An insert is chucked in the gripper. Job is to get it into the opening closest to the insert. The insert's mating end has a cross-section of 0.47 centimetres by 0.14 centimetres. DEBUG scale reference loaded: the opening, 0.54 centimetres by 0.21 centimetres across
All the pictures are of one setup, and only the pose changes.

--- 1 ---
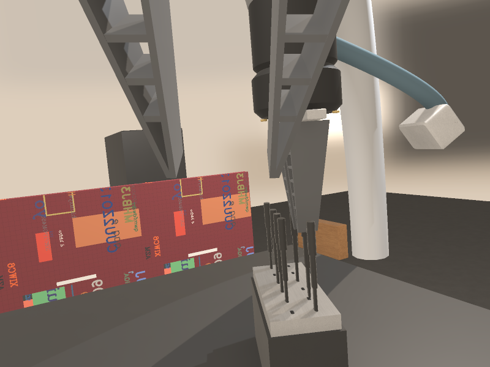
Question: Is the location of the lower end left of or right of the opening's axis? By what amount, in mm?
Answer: Right, 0.4 mm
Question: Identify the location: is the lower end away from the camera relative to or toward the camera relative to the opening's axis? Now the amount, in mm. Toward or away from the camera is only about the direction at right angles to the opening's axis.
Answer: Away, 1.6 mm
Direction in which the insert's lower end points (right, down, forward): [0.08, 0.99, 0.10]

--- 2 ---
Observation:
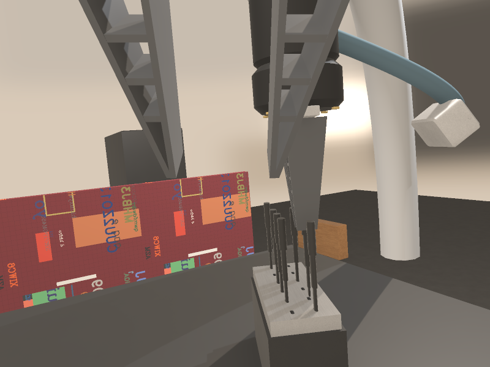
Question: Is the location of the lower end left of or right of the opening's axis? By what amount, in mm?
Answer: Right, 0.5 mm
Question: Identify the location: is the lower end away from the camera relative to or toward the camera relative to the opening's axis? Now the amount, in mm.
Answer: Toward, 1.5 mm
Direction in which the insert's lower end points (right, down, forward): [0.08, 0.99, 0.11]

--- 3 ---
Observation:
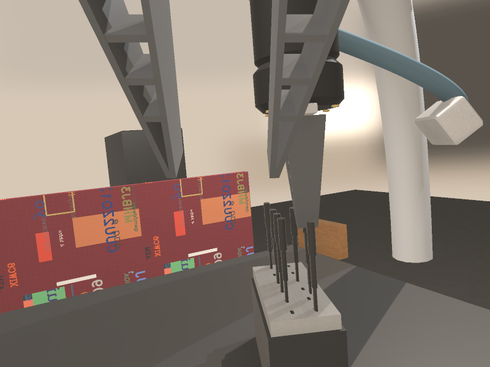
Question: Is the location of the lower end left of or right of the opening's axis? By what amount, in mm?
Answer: Right, 1.3 mm
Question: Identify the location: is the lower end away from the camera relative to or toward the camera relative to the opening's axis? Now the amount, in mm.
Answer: Away, 0.2 mm
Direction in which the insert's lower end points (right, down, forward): [0.08, 0.99, 0.11]
